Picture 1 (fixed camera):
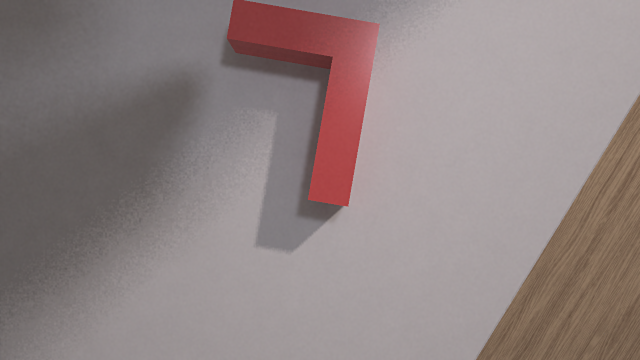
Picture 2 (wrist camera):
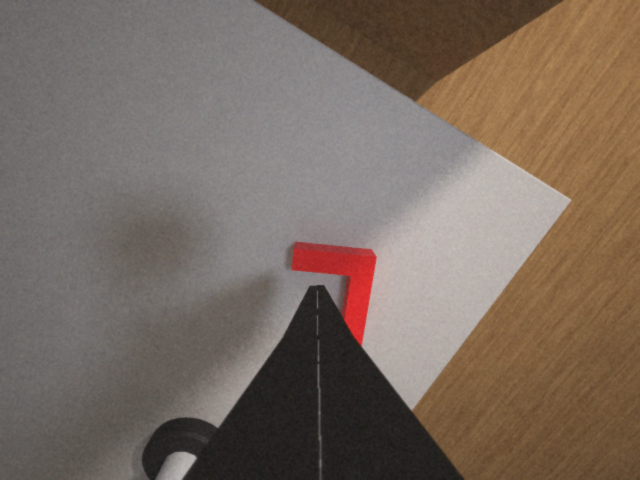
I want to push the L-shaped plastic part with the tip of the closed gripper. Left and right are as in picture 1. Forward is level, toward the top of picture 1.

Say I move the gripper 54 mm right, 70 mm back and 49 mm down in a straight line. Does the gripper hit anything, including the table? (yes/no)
no
